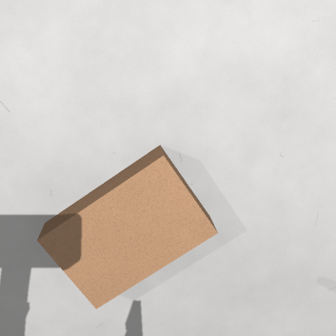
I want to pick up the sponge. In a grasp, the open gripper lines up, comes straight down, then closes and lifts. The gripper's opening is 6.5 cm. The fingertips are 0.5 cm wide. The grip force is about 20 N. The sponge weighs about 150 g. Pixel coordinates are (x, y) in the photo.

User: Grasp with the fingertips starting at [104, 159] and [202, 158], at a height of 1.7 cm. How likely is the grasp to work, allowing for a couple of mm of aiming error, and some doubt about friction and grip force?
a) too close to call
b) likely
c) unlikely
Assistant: c
